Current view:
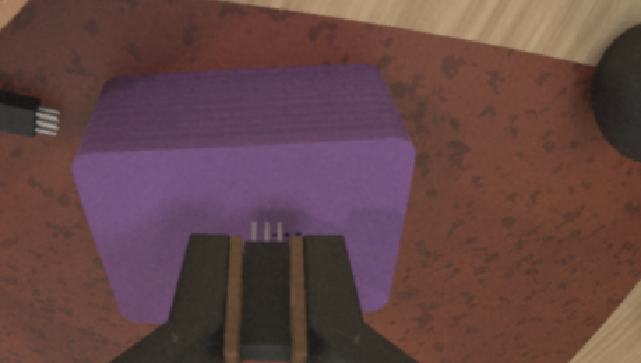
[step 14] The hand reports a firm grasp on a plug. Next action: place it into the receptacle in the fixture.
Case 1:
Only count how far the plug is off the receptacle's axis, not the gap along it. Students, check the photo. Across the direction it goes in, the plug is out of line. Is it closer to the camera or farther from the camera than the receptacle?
Closer

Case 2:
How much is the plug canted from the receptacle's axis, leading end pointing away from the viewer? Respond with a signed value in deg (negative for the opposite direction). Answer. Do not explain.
-5

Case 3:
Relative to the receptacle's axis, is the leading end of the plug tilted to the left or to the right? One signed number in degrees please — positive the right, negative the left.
3

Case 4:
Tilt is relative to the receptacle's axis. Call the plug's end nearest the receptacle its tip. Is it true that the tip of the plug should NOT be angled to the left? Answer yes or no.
no

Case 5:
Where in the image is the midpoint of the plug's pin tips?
(266, 227)

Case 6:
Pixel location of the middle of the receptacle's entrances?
(287, 238)

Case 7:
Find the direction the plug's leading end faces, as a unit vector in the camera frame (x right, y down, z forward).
[0.00, -0.63, 0.78]

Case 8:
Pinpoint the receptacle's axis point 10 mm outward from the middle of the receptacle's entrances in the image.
(290, 272)

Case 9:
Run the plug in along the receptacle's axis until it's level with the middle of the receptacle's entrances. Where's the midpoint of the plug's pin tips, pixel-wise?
(265, 204)

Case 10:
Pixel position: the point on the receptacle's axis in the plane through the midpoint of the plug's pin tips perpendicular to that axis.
(289, 261)
